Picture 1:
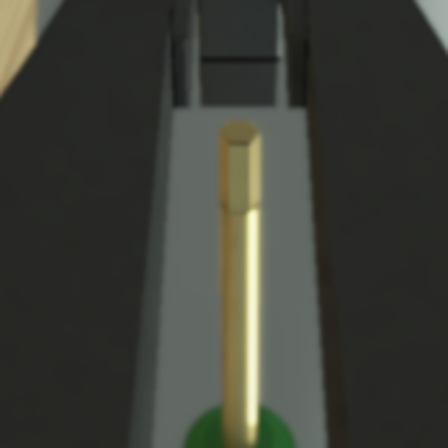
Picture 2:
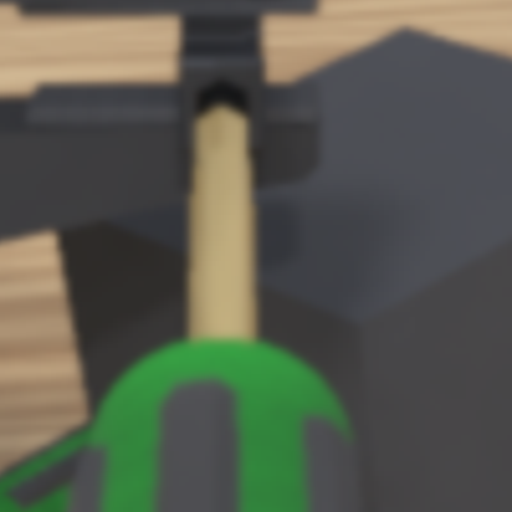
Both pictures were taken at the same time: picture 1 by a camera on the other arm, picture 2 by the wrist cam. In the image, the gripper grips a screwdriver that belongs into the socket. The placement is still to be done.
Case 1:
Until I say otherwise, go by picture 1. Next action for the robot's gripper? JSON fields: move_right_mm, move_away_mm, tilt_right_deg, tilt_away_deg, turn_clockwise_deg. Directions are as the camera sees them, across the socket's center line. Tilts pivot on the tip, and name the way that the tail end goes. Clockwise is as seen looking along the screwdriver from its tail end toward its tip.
{"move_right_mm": 0.0, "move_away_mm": 0.0, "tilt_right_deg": 0, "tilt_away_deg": 0, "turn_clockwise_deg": 0}
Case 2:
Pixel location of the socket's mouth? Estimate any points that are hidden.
[239, 86]
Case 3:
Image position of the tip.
[239, 130]
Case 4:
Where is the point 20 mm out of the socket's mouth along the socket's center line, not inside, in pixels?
[239, 226]
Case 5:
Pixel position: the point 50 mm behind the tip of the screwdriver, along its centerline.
[239, 422]
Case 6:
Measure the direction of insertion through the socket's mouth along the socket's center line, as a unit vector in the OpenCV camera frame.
[0.00, -0.82, -0.58]
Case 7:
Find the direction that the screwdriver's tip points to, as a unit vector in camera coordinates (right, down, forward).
[0.00, -0.82, -0.58]
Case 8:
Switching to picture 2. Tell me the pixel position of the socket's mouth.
[222, 107]
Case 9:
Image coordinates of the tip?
[222, 132]
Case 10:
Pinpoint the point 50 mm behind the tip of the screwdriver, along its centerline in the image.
[222, 409]
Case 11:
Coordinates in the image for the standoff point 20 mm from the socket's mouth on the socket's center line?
[222, 196]
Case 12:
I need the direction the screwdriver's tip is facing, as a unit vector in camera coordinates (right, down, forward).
[-0.03, -0.54, 0.84]
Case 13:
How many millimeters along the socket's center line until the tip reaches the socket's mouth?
6 mm
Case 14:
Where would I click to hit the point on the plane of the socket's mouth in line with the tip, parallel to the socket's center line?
[222, 107]
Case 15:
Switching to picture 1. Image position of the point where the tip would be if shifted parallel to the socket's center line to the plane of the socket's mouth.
[239, 86]
